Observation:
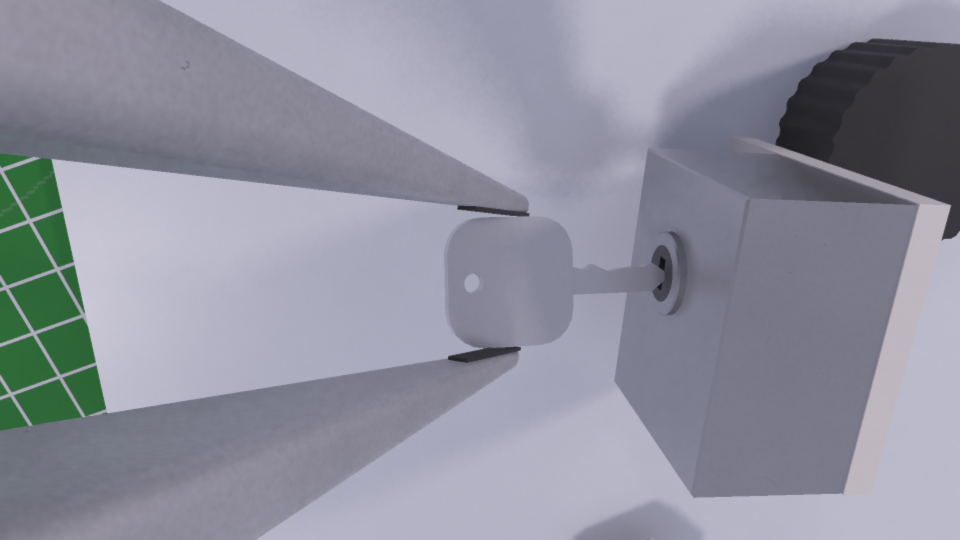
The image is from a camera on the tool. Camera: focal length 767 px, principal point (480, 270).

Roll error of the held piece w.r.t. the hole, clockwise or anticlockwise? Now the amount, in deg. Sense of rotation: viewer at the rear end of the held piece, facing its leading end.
16° anticlockwise
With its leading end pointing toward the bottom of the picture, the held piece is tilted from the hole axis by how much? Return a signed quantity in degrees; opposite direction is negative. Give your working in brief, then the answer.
Leading end at (661, 275)
30 mm back along its center line: (528, 280)
If it were straight, that would be at (525, 272)
The difference has a component of 8.1 px toward the bottom of the picture
At about 4.83 px/mm, that's 8.1 / 4.83 = 1.7 mm
Its rear end leans asin(1.7 / 30) = 3° that way, so its leading end points toward the top of the picture
=> -3
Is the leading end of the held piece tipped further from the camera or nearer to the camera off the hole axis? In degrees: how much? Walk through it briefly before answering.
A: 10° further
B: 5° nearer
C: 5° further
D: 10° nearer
If it were straight, the held piece would be seen about 67° from end-on
It's seen about 62° from end-on
Its rear end leans 67 - 62 = 5° nearer to the camera, so its leading end points further from the camera
=> C
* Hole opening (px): (661, 273)
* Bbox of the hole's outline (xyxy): [656, 255, 666, 291]
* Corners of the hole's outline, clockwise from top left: (660, 255), (666, 260), (661, 291), (656, 286)
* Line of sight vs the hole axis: 67°
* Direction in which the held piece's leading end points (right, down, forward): [0.97, -0.03, 0.25]
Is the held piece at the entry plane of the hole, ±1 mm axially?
Yes
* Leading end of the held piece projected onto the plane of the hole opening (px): (663, 275)
